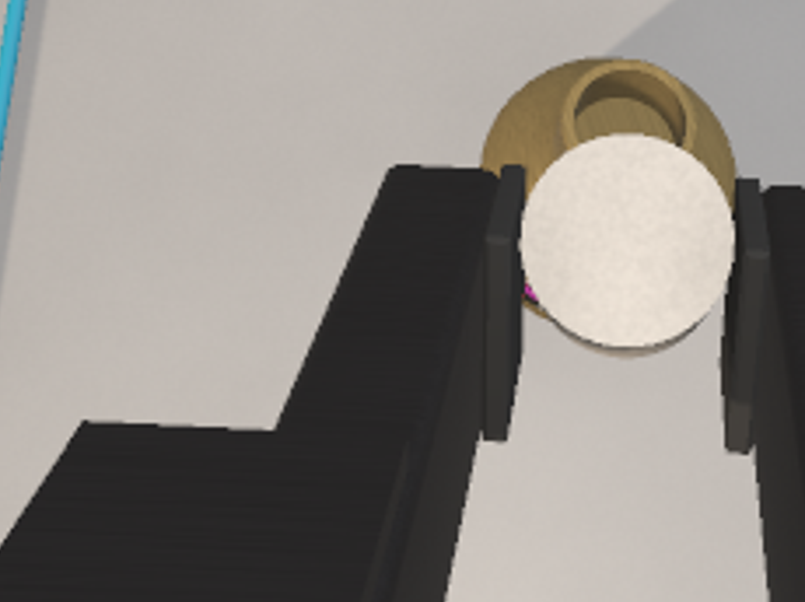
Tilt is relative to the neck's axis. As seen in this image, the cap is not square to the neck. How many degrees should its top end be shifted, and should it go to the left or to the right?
3 degrees, to the right

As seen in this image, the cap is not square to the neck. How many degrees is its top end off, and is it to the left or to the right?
3 degrees, to the left

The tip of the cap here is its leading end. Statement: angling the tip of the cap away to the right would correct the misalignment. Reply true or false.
false

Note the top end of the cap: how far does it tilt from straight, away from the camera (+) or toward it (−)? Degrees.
-11°

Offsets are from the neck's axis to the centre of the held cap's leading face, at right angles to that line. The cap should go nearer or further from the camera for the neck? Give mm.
Further, 20.8 mm.

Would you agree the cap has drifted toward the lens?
Yes

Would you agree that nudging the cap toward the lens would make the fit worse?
Yes
